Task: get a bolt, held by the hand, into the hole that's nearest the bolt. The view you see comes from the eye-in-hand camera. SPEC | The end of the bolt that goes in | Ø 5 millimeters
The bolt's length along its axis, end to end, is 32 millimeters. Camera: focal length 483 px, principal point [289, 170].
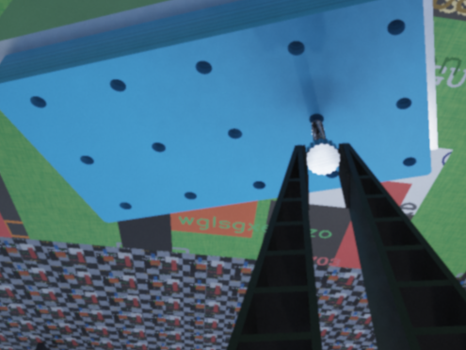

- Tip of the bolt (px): [317, 125]
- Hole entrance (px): [316, 119]
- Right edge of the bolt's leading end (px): [323, 125]
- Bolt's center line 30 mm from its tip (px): [322, 157]
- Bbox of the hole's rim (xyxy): [309, 113, 324, 124]
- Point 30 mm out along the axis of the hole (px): [318, 175]
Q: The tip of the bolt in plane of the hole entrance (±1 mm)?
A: Yes
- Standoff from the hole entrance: 1.0 mm
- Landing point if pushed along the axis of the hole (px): [317, 123]
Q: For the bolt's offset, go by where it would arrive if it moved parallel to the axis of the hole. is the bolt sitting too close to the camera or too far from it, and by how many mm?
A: too far from the camera, 2.6 mm
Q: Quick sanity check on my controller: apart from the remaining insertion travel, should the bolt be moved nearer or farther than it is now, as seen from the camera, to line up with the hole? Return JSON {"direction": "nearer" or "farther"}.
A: {"direction": "nearer"}
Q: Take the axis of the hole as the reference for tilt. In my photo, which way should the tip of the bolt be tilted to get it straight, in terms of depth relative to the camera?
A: Toward the camera
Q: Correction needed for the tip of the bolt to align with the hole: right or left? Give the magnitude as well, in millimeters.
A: Left, 0.2 mm
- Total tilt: 21.9°
